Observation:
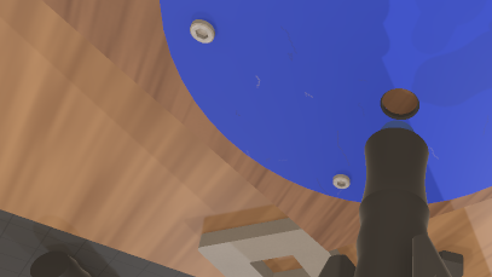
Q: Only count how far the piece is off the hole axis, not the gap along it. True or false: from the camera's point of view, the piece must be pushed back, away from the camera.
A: True

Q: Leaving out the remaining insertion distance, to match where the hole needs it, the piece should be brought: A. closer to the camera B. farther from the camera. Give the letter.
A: B

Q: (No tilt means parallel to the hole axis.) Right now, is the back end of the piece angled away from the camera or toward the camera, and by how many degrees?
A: Toward the camera, 3 degrees

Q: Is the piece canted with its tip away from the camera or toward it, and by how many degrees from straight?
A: Tip away from the camera, 3°

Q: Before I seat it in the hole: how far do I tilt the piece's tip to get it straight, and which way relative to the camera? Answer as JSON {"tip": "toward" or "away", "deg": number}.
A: {"tip": "toward", "deg": 3}
